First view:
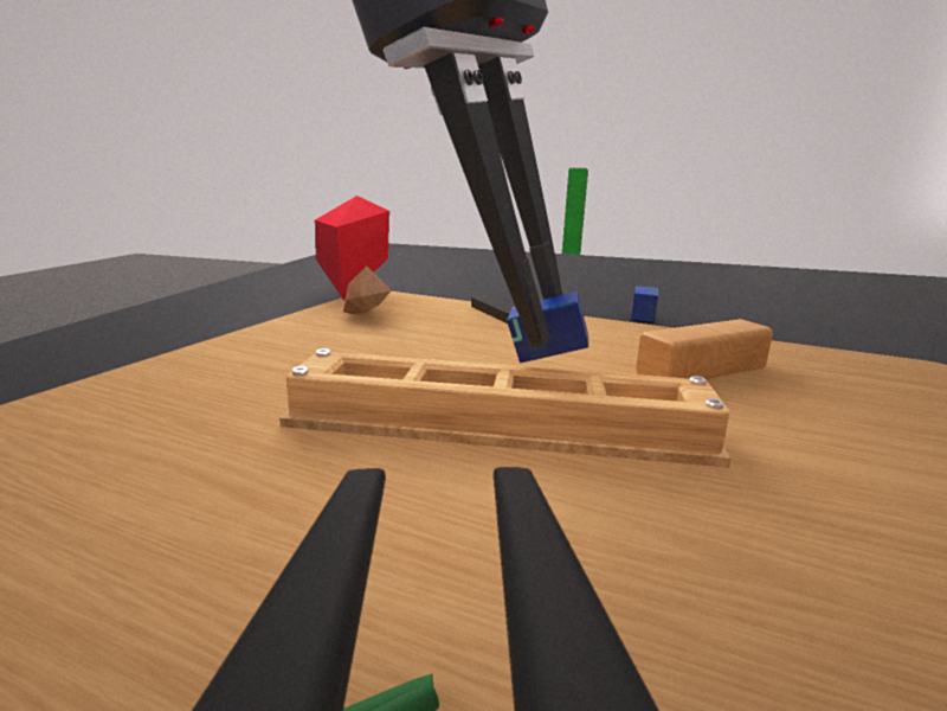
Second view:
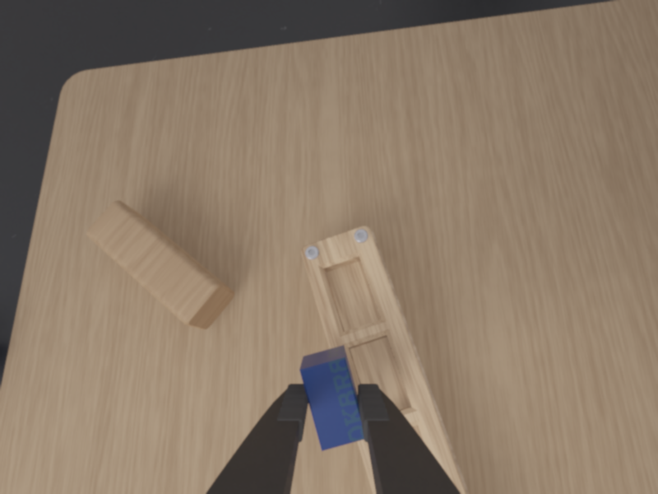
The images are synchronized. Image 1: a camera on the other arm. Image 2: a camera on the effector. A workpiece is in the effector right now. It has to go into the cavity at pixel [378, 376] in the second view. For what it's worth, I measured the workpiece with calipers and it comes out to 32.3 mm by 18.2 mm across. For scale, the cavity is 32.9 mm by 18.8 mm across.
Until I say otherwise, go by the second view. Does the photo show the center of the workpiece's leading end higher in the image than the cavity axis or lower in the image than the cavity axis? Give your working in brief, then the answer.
Leading end at (333, 386), cavity at (378, 376)
Gap along the axis ≈ 8.8 mm
Pushed straight in, it lands at (336, 386)
Its miss has a component of 9.7 px down in the image
Scale that way ≈ 2.33 px/mm
Offset = 9.7 / 2.33 = 4.2 mm
So: lower
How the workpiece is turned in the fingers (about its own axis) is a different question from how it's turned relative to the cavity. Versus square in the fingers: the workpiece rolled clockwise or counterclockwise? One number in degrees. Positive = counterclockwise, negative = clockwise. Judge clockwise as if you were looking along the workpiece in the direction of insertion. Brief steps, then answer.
Across its leading end, its midline runs from (314, 391) to (352, 381)
Square in the fingers, that would run from (314, 386) to (352, 386)
So it's rolled about 15° counterclockwise
So: +15
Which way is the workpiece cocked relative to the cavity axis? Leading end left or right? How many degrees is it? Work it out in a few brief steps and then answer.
Leading end at (333, 386)
20 mm back along its center line: (333, 402)
If it were straight, that would be at (326, 386)
The difference has a component of 7.0 px right
At about 2.55 px/mm, that's 7.0 / 2.55 = 2.7 mm
Its tail end leans asin(2.7 / 20) = 8° that way, so its leading end points left
So: left, 8°
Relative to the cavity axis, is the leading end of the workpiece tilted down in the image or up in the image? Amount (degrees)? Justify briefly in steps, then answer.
Leading end at (333, 386)
20 mm back along its center line: (333, 402)
If it were straight, that would be at (326, 386)
The difference has a component of 16.6 px down in the image
At about 2.73 px/mm, that's 16.6 / 2.73 = 6.1 mm
Its tail end leans asin(6.1 / 20) = 18° that way, so its leading end points up in the image
So: up, 18°
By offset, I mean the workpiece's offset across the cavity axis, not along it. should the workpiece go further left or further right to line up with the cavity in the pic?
further right
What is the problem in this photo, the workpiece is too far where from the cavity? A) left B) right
A
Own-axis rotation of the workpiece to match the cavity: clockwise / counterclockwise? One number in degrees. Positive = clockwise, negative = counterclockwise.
-3
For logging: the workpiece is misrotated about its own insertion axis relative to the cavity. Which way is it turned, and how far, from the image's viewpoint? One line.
clockwise 3 degrees
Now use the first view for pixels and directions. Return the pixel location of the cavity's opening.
(549, 381)
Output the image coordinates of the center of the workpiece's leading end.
(554, 349)
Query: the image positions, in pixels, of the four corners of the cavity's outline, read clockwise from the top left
(513, 371), (586, 376), (589, 392), (511, 386)
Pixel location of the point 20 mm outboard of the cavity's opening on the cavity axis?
(553, 337)
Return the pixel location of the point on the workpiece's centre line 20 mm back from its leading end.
(543, 309)
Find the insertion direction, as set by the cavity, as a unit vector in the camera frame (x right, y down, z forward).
[-0.03, 0.95, 0.32]
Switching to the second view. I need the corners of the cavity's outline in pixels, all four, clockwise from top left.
(347, 347), (386, 334), (411, 407), (370, 420)
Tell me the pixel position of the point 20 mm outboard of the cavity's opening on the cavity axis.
(376, 375)
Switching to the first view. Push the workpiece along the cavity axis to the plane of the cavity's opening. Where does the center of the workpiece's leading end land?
(553, 366)
